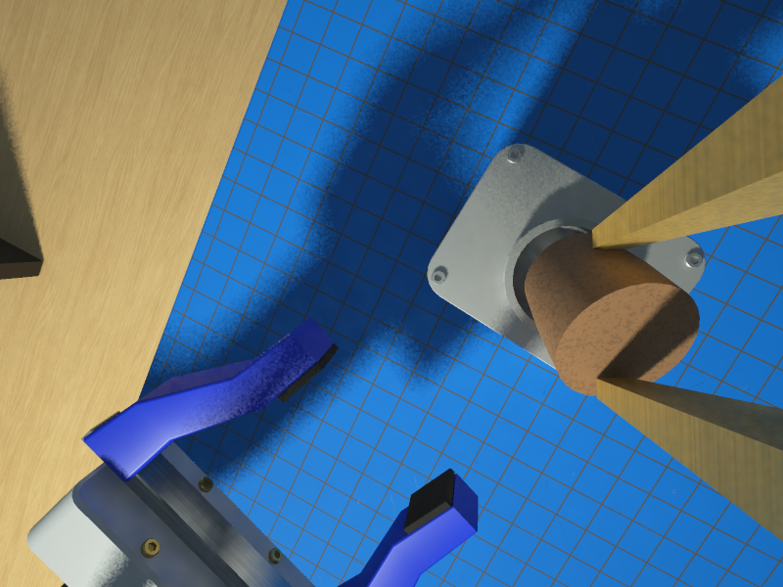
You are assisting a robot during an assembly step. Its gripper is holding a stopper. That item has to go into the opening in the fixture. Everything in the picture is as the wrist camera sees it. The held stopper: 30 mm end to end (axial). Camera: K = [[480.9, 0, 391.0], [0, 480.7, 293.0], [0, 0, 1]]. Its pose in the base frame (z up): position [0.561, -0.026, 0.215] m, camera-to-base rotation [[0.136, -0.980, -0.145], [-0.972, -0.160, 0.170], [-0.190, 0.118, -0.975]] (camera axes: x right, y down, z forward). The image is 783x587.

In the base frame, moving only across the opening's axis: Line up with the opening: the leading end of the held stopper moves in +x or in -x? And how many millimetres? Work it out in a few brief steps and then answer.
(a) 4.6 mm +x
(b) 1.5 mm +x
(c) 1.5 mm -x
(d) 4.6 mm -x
Move right ≈ 0.4 mm, along [0.14, -0.99, 0.00]
Move down in the image ≈ 1.6 mm, along [-0.99, -0.14, 0.00]
x: 0.4 × 0.14 + 1.6 × -0.99 = -1.5 mm
=> c
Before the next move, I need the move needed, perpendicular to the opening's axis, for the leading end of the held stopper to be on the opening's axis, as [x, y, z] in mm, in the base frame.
[-1.6, -0.6, 0.0]
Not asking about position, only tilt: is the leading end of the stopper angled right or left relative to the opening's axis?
Left
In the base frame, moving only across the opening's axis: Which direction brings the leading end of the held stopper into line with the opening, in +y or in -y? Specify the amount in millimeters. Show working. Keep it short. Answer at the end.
Move right ≈ 0.4 mm, along [0.14, -0.99, 0.00]
Move down in the image ≈ 1.6 mm, along [-0.99, -0.14, 0.00]
y: 0.4 × -0.99 + 1.6 × -0.14 = -0.6 mm
=> 0.6 mm -y
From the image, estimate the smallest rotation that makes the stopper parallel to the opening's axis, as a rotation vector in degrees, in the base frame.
[-20, 24, 0]
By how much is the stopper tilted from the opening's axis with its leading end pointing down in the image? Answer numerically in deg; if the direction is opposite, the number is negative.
-27
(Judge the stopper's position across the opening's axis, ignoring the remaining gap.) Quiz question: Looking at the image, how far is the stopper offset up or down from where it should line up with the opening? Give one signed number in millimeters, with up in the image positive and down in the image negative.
+1.6 mm
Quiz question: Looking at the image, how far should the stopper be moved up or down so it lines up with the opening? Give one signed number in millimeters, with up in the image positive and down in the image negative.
-1.6 mm
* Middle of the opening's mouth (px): [567, 279]
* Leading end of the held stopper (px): [572, 277]
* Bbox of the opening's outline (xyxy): [513, 226, 624, 331]
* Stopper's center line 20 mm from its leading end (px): [606, 318]
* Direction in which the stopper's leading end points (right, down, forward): [-0.11, -0.55, 0.83]
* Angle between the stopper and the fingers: 37°
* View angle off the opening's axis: 10°
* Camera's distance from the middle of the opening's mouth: 15.9 cm
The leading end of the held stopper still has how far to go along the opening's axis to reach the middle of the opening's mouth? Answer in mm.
Hard to tell when looking along the axis: roughly 3 to 20 mm. A look from the side would settle it.
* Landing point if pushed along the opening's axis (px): [566, 274]
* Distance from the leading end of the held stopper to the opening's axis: 1.7 mm
